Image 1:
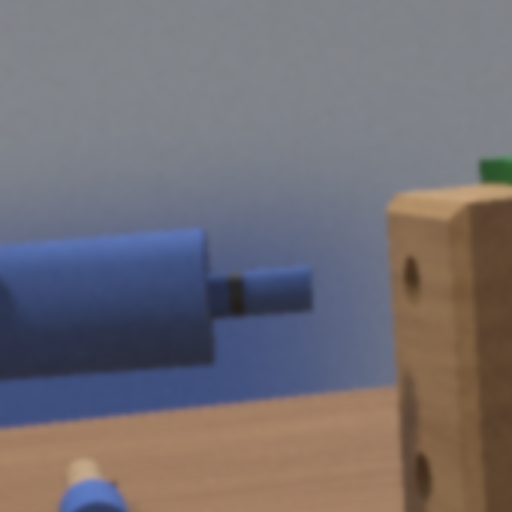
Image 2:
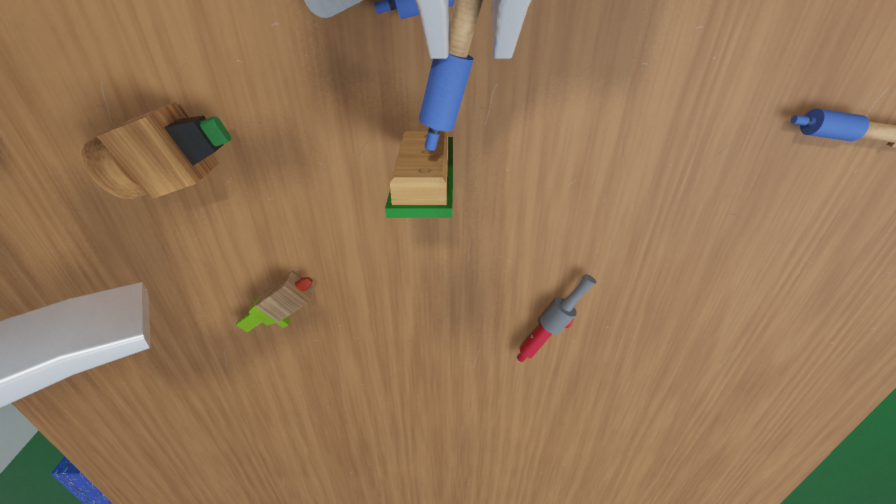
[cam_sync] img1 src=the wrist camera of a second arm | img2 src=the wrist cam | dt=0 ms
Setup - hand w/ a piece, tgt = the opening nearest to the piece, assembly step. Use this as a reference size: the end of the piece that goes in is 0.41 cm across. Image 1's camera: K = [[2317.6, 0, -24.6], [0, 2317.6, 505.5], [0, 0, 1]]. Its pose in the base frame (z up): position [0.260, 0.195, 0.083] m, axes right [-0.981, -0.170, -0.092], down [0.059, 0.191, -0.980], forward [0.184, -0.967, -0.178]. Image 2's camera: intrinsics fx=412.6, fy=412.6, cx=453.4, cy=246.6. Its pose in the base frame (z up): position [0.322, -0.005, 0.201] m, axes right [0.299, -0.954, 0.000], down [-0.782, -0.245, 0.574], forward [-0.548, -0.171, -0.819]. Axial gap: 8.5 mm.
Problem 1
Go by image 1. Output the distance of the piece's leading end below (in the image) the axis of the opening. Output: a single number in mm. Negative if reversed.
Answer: -0.3

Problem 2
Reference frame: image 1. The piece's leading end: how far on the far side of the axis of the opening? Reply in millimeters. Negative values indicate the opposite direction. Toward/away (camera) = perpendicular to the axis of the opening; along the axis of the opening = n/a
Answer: 2.1

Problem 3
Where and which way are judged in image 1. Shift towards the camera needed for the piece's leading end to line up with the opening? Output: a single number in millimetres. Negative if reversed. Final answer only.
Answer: 2.1

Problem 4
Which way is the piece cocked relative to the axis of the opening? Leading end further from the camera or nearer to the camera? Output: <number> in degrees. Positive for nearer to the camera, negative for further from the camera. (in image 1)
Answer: 16

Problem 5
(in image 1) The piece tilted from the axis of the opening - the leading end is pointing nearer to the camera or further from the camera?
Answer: Nearer

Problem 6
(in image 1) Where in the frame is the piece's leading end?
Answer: (312, 288)

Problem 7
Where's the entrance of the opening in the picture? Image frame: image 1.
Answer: (412, 281)

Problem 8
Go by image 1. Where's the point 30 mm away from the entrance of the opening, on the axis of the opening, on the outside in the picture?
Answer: (79, 316)

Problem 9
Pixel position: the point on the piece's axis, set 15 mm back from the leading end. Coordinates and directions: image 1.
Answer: (144, 302)

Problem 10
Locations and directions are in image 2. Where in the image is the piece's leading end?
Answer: (429, 148)

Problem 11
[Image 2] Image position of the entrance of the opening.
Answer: (424, 170)

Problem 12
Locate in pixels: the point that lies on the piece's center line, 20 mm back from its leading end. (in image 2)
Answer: (444, 91)

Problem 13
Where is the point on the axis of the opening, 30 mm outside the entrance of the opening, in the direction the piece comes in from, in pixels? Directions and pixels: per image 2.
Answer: (421, 84)

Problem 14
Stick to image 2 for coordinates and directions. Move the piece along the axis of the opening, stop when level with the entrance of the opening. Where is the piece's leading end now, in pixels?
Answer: (430, 170)

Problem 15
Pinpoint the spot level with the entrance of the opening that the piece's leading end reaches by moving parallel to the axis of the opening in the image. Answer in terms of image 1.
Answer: (404, 279)
